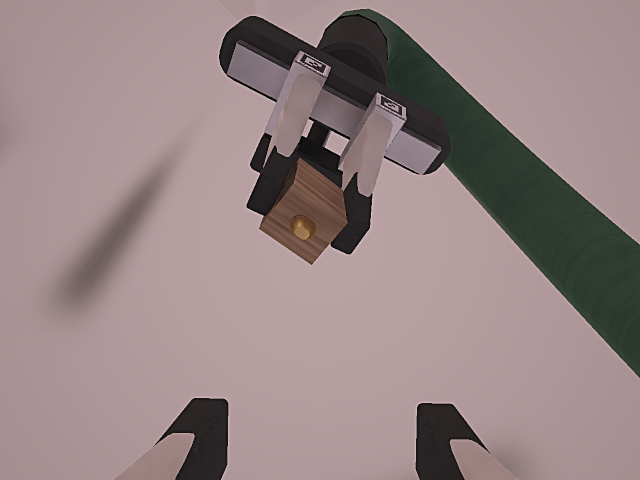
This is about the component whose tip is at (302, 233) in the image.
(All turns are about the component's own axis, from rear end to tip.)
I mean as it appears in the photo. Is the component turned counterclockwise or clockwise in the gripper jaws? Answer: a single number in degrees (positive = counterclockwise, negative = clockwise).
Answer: -11
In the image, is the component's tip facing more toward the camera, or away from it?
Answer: Toward
